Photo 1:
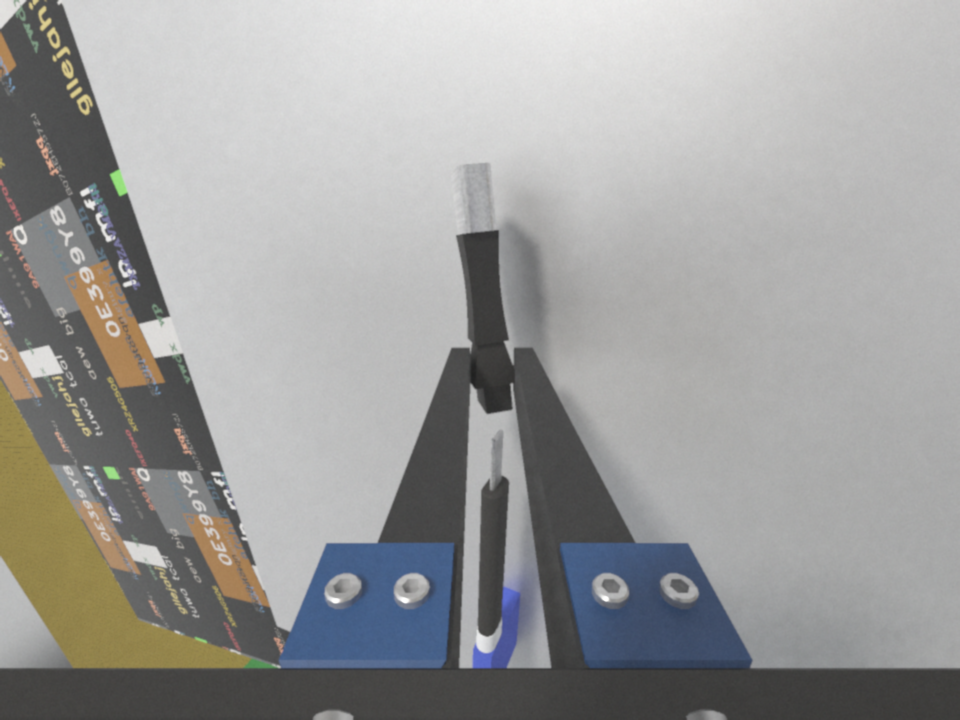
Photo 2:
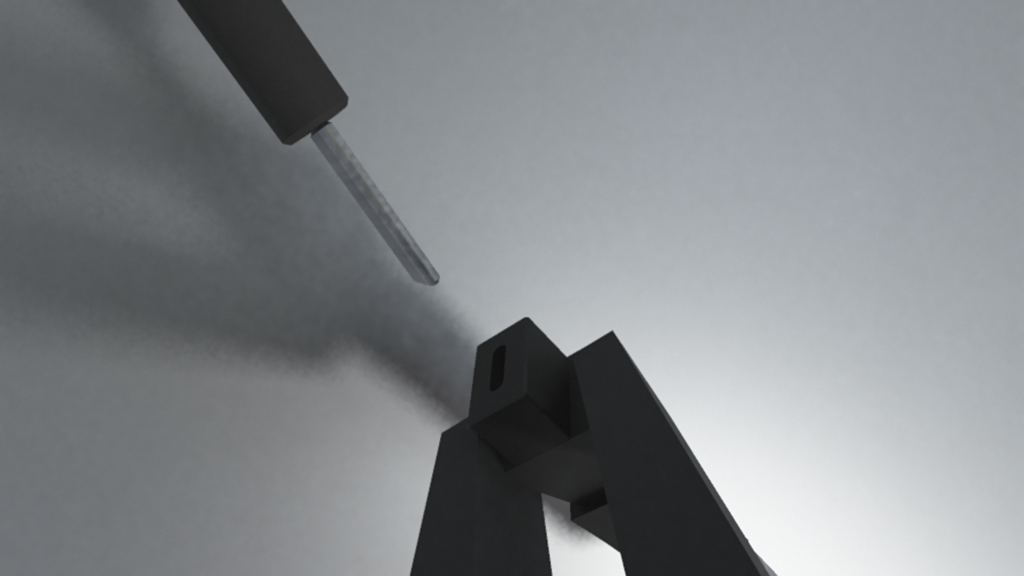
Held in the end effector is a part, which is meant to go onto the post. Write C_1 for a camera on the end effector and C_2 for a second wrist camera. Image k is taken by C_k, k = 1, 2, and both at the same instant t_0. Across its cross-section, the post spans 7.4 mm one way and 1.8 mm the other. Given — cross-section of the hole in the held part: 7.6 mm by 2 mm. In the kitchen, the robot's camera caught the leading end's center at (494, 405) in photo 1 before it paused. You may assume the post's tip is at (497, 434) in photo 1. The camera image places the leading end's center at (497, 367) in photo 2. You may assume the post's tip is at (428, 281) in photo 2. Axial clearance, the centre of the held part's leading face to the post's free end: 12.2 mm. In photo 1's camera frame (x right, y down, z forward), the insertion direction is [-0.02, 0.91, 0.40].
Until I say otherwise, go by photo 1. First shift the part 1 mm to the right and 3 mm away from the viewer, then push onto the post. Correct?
No. Swing the part's rear end 8 degrees to the right and 9 degrees toward the viewer, pivoting on its leading end. Twist it 37 degrees clockwise, as seen from its rear end. Then make that move, and push it straight on.
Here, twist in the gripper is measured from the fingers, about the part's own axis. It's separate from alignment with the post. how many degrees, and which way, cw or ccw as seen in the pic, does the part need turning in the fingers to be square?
12° cw
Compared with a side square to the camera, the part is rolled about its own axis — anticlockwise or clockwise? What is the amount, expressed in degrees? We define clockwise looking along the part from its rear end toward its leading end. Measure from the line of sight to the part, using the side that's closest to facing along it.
anticlockwise, 11 degrees
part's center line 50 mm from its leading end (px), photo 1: (477, 240)
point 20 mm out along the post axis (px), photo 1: (499, 379)
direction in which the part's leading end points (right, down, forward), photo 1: [0.11, 0.96, 0.24]
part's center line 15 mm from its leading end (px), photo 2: (574, 441)
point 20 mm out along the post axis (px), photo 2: (522, 412)
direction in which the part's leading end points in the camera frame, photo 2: [-0.63, -0.65, -0.42]
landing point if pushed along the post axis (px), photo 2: (437, 282)
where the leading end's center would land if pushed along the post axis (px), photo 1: (493, 438)
